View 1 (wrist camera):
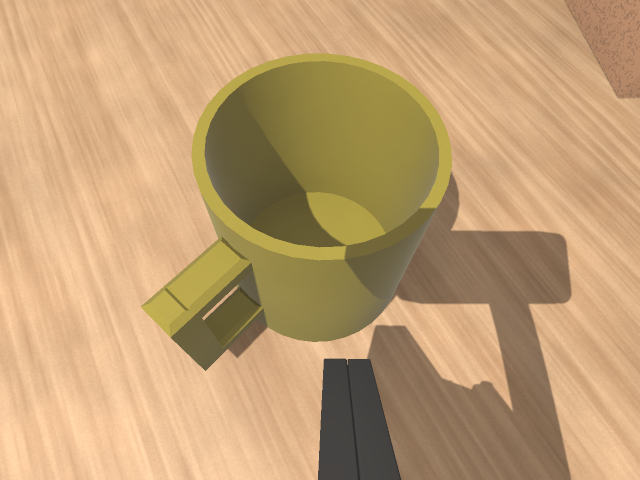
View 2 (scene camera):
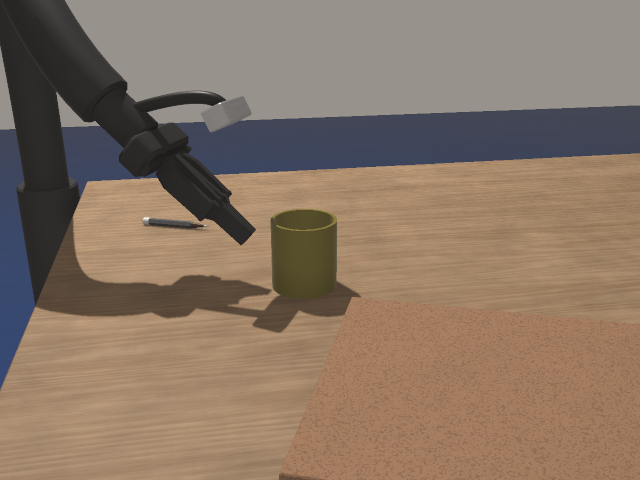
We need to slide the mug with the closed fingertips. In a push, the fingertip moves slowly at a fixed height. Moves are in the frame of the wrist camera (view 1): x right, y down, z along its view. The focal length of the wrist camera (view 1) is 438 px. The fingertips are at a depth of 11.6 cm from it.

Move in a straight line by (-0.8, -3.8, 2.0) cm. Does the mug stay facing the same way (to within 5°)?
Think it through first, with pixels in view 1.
The push goes from (345, 392) to (314, 247).
In view 1, it goes mostly up.
The center of mass is at (307, 232). Projected to the push's height, it's at (307, 205).
The push's line passes through the center of mass.
Pushing up, through the center of mass, slides it with almost no turn.
Answer: Yes.
